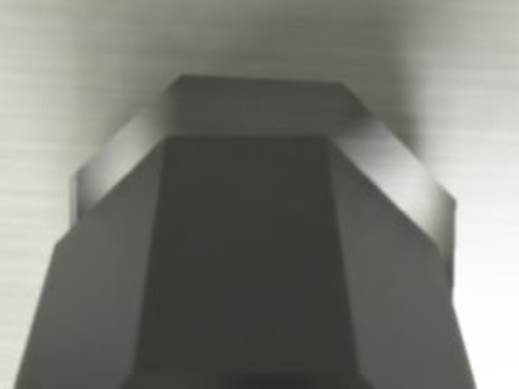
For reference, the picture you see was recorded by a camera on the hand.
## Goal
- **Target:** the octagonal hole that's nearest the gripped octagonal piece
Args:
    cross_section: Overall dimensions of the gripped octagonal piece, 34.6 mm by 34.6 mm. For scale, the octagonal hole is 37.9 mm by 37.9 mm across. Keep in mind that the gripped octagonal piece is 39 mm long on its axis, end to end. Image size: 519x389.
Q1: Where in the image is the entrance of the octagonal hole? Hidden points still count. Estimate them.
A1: (259, 266)
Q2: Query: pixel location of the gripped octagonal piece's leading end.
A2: (245, 312)
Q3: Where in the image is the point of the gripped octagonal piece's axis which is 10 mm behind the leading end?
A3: (245, 376)
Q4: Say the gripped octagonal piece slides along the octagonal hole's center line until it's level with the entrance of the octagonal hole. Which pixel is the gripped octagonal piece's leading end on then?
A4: (254, 268)
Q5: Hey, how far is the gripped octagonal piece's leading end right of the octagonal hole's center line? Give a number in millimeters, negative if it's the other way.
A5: -0.4
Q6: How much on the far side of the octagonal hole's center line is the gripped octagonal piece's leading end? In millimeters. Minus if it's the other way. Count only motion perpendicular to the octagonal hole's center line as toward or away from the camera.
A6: 0.3
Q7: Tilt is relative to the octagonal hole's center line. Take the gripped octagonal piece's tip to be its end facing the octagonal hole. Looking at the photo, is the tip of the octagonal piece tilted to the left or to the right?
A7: To the left.
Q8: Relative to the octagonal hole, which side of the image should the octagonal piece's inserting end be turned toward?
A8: Right
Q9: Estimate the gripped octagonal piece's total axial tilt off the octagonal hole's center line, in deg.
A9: 6°
